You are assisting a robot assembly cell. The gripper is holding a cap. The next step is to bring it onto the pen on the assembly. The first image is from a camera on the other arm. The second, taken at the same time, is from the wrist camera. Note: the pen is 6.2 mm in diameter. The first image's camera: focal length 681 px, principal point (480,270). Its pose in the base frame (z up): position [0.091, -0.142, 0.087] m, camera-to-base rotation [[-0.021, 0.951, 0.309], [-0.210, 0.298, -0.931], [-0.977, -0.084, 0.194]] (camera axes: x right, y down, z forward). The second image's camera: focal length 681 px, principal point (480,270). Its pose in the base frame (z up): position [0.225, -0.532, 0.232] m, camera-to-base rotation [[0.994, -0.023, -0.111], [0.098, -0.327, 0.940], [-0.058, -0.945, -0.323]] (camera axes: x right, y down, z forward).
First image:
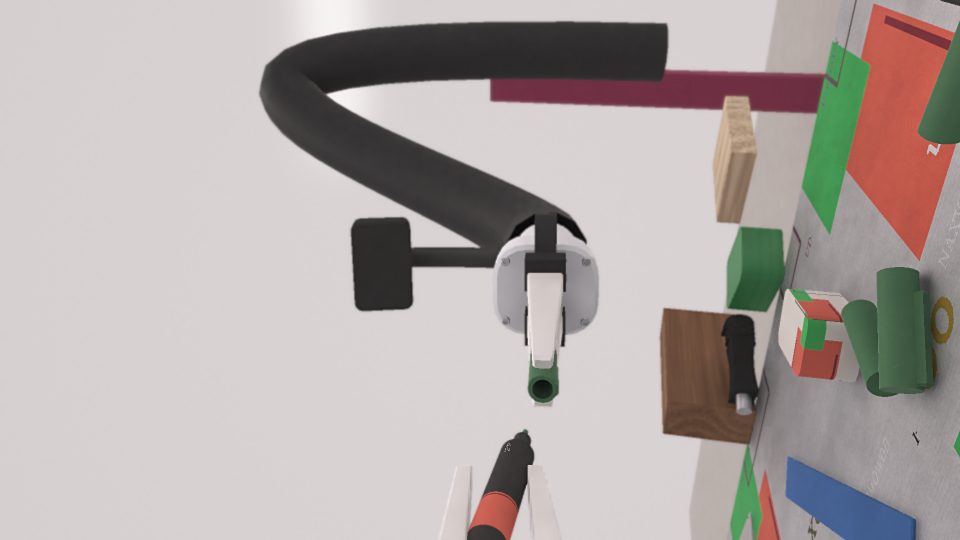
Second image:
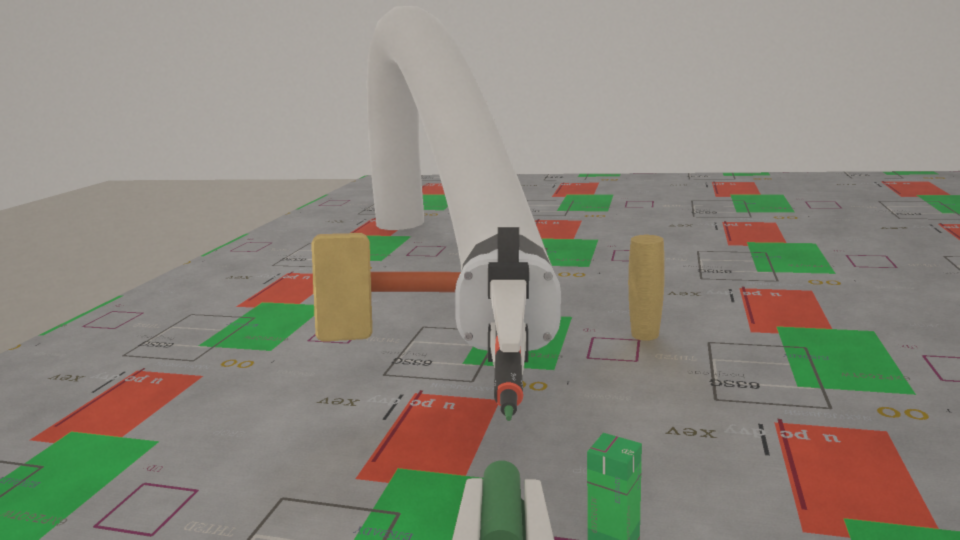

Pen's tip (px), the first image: (525,431)
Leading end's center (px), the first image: (542,389)
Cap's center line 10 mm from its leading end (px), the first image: (542,378)
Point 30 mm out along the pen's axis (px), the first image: (538,393)
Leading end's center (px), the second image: (501,476)
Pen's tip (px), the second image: (508,418)
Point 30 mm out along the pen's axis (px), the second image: (509,474)
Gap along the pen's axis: 29.1 mm
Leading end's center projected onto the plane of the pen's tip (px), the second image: (502,422)
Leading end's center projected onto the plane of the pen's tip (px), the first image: (530,425)

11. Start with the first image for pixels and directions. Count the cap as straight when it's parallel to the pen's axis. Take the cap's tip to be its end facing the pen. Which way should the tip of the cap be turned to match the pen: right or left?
Left

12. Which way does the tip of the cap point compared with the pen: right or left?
Right

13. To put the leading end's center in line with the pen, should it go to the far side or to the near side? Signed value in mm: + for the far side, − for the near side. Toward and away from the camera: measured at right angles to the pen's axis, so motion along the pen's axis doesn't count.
2.6

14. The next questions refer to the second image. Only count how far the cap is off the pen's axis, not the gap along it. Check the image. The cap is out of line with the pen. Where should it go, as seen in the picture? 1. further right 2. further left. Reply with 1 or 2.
1

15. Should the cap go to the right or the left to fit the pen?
It should go to the right.
